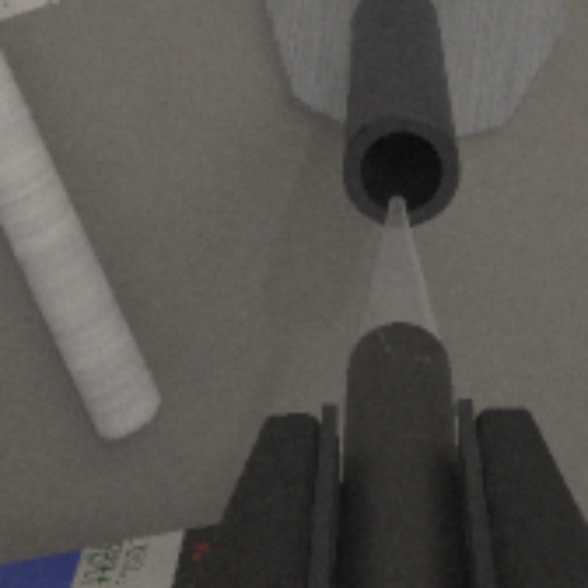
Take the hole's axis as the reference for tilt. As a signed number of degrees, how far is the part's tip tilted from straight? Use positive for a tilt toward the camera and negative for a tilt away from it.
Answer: -2.2°
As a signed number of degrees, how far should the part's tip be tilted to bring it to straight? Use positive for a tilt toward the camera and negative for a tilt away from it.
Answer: +2.2°
